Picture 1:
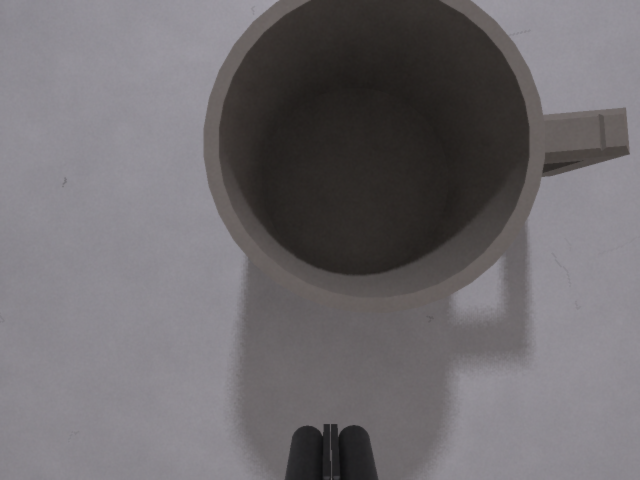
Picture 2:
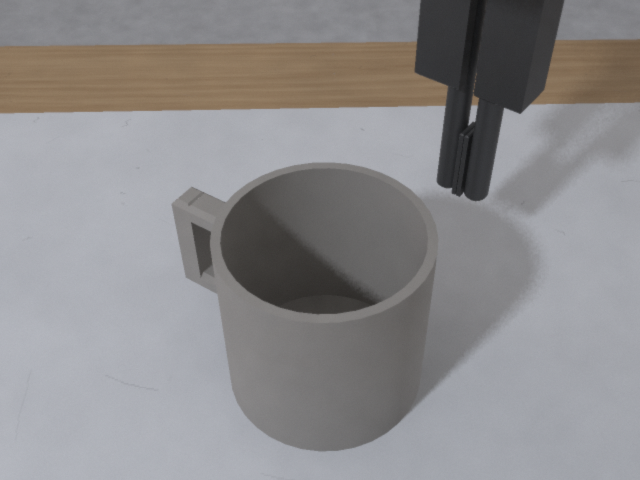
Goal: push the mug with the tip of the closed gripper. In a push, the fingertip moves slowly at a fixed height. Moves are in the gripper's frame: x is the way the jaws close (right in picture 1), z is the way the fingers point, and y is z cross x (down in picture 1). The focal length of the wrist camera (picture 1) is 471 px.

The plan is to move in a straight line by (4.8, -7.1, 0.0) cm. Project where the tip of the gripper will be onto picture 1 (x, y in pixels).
(490, 196)

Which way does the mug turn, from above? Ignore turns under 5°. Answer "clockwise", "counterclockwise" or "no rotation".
counterclockwise

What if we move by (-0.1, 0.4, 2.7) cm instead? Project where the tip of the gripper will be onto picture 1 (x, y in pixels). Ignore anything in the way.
(328, 420)

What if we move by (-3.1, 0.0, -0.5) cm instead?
(220, 450)
